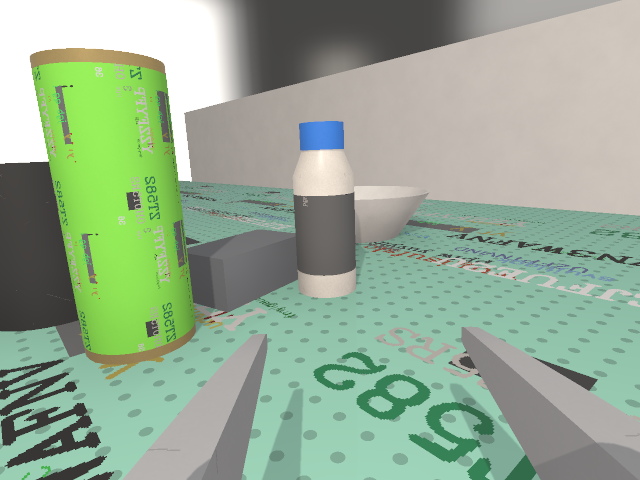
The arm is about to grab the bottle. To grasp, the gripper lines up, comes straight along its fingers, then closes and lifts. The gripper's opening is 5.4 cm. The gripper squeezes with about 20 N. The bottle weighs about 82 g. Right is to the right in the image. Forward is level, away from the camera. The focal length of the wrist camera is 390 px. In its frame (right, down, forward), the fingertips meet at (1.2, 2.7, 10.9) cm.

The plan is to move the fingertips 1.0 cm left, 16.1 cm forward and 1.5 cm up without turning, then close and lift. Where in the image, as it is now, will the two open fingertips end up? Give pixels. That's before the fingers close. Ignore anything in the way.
(283, 207) and (363, 204)

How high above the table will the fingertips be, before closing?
5.6 cm

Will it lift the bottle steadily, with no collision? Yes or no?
Yes

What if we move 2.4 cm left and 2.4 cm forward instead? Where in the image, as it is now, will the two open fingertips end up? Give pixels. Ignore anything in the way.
(204, 309) and (364, 303)

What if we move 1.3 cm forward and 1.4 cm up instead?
(269, 277) and (448, 271)

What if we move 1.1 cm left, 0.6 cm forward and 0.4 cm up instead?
(230, 319) and (416, 313)

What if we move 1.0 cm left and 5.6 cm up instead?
(210, 133) and (429, 124)

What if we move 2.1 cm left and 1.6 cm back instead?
(171, 374) and (396, 367)

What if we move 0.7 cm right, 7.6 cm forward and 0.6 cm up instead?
(302, 250) and (419, 246)

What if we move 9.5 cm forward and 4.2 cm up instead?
(286, 171) and (396, 167)
